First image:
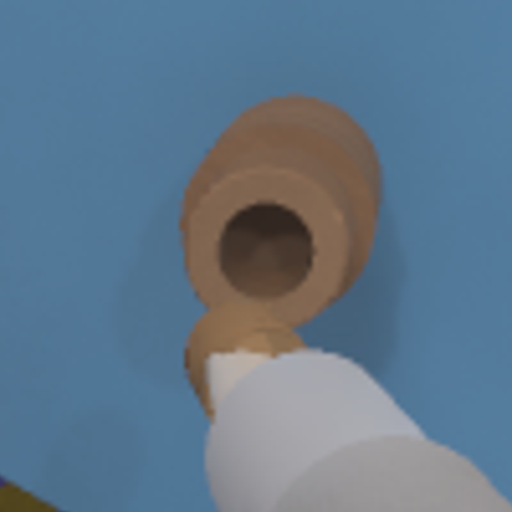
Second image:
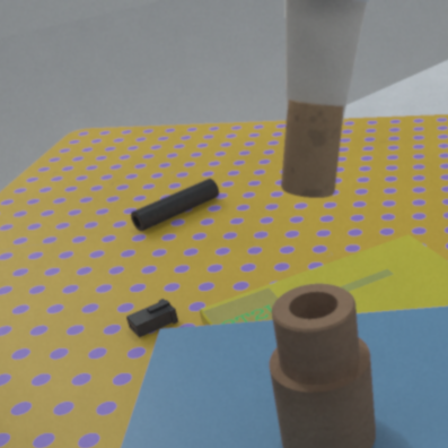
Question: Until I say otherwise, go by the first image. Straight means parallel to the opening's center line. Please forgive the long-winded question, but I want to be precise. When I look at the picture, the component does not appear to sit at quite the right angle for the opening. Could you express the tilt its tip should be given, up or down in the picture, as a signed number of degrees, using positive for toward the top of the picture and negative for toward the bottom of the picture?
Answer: +3°
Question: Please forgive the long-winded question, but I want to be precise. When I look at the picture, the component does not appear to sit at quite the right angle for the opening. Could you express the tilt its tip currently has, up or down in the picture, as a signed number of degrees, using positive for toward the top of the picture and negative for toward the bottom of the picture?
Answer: -3°
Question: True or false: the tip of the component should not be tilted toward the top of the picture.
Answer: False
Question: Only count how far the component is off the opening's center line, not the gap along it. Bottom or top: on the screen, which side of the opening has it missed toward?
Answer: bottom
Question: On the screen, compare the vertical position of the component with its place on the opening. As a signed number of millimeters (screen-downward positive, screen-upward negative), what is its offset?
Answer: +2.7 mm
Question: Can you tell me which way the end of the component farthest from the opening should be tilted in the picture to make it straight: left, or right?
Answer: Left
